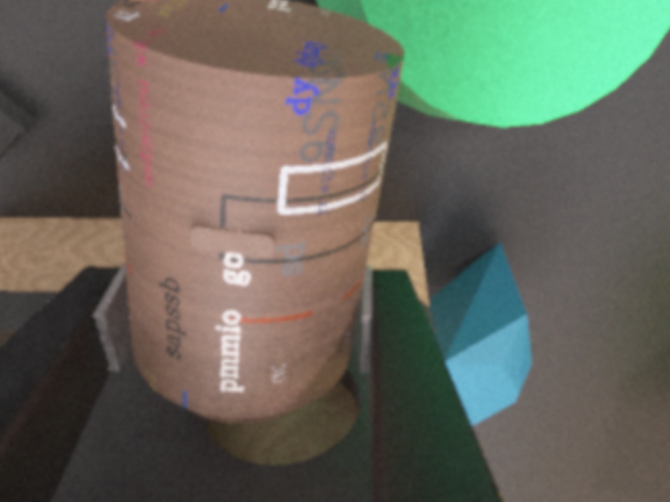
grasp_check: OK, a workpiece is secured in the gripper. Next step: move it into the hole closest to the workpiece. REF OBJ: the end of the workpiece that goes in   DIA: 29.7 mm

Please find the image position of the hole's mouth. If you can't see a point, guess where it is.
[282, 400]
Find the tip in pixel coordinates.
[244, 364]
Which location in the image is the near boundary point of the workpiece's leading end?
[249, 422]
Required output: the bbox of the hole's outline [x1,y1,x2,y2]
[203, 349, 359, 463]
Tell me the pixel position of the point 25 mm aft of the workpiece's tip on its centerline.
[250, 250]
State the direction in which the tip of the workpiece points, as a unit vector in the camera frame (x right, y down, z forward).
[-0.16, 0.81, 0.56]
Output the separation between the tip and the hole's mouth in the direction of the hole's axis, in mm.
9
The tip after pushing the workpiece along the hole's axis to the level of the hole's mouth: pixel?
[249, 400]
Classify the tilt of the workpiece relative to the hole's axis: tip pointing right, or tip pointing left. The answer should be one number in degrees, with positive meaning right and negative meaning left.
-8
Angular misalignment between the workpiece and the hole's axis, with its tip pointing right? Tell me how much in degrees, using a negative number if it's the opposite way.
-8
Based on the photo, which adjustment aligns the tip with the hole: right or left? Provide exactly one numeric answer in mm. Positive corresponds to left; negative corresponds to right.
-6
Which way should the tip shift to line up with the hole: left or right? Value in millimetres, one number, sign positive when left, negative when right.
-6
